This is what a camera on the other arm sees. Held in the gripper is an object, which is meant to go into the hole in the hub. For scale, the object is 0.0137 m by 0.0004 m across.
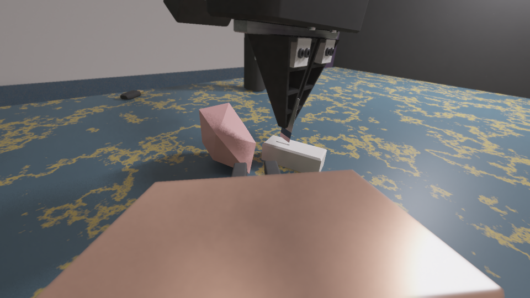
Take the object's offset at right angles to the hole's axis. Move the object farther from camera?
Yes
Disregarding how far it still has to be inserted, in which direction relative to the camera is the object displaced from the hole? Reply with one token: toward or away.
toward
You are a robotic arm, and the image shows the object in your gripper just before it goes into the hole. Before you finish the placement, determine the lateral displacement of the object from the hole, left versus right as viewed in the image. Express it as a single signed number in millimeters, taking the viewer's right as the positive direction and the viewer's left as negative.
+1.5 mm
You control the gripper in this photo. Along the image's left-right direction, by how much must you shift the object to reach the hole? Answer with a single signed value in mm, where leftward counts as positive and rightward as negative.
+1.5 mm
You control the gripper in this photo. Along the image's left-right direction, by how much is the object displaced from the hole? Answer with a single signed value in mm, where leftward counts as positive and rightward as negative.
-1.5 mm
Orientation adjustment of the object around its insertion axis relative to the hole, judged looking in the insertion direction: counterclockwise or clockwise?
counterclockwise
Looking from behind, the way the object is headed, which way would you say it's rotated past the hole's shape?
Clockwise.
